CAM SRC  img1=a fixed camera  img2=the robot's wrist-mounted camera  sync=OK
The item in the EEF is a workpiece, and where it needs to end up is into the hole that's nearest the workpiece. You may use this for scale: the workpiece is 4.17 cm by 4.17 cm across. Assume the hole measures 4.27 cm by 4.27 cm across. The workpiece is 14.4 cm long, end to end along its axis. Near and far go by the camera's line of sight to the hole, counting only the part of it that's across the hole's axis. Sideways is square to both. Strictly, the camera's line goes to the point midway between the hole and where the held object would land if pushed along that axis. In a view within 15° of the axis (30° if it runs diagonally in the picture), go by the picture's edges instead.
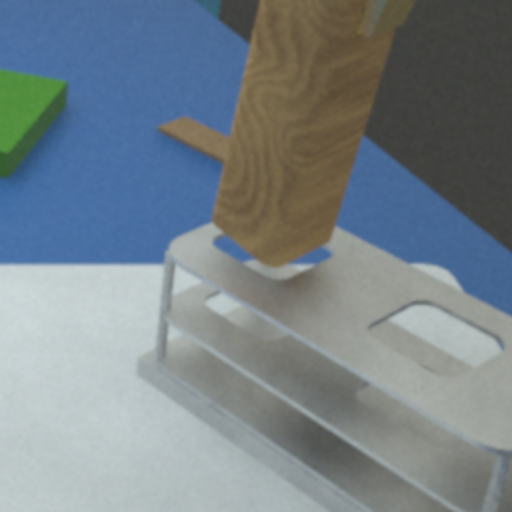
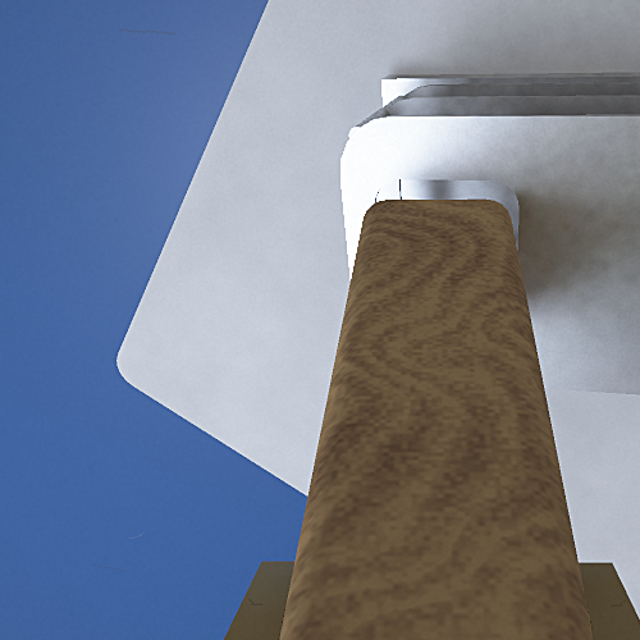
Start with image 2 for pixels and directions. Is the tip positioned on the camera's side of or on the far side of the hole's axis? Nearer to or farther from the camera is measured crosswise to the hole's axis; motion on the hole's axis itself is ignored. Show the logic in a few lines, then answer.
Image 2: tip at (436,270), hole at (446,254)
Image 1: tip at (271,227), hole at (272,246)
Let g be the gap along the axis, d the offset away from image 2's camera, and s the offset to the right in image 2
s ≈ -0.2 mm
In image 2 it looks 5.4 mm out along the axis: 0.36 g + 0.93 d = 5.4
In image 1 it looks 8.7 mm out along the axis: 0.86 g - 0.22 d - 0.46 s = 8.7
Solving: g = 10.5 mm, d = 1.8 mm
=> far side

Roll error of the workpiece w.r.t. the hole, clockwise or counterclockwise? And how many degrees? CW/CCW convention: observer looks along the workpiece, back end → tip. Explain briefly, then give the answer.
Across its tip, its midline runs from (365,270) to (508,270)
Matched to the hole, that would run from (365,273) to (508,268)
So it's rolled about 2° clockwise
=> clockwise, 2°

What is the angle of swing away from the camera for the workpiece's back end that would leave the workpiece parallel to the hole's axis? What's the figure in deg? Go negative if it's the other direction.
0

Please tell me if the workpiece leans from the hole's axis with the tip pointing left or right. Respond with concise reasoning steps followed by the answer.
Tip at (436,270)
50 mm back along its center line: (436,364)
If it were straight, that would be at (398,345)
The difference has a component of 43.3 px right
At about 4.23 px/mm, that's 43.3 / 4.23 = 10.2 mm
Its back end leans asin(10.2 / 50) = 12° that way, so its tip points left
=> left
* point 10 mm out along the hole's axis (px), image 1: (275,227)
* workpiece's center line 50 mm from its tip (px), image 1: (294,140)
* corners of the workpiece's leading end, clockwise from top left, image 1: (204,217), (271,185), (338,237), (271,272)
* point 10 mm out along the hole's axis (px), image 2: (440,265)
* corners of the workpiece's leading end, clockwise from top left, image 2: (360,199), (513,199), (504,333), (369,333)
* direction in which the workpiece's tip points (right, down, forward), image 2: [0.01, -0.65, 0.76]
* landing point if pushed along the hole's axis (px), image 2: (443,258)
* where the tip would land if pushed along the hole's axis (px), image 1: (268,246)
